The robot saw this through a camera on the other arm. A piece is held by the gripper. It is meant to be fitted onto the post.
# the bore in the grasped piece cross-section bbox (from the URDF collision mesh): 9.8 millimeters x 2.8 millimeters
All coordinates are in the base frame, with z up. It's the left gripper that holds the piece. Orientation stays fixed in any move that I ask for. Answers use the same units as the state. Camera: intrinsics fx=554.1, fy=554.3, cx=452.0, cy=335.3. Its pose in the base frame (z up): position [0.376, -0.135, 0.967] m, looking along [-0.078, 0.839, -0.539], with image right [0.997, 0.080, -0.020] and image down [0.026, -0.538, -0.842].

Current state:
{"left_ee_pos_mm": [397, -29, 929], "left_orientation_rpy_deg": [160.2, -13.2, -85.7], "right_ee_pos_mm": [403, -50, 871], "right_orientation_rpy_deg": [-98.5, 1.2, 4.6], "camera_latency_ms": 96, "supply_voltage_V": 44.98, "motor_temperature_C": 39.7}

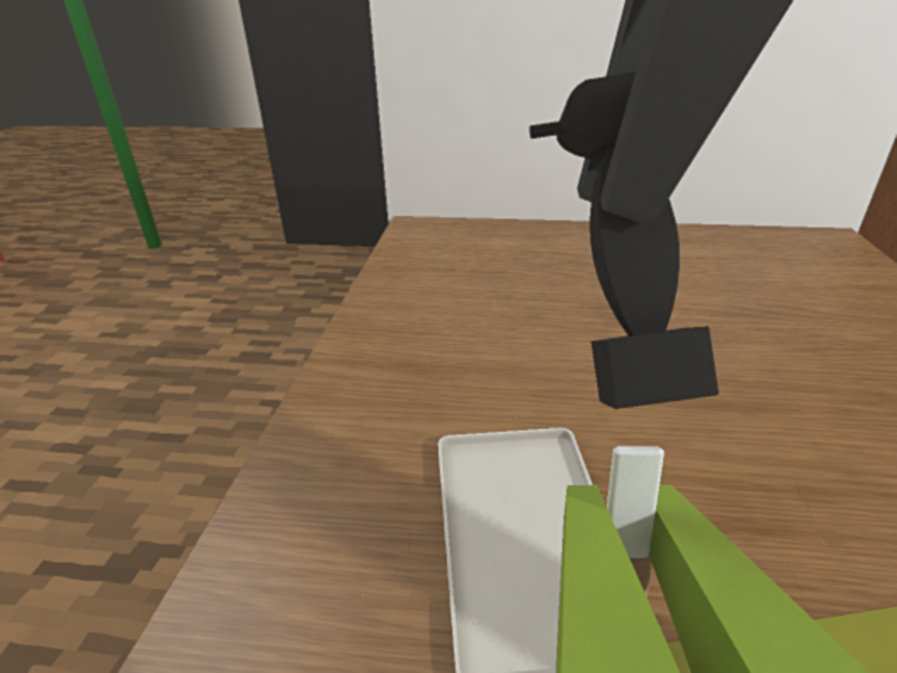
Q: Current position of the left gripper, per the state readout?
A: [397, -29, 929]
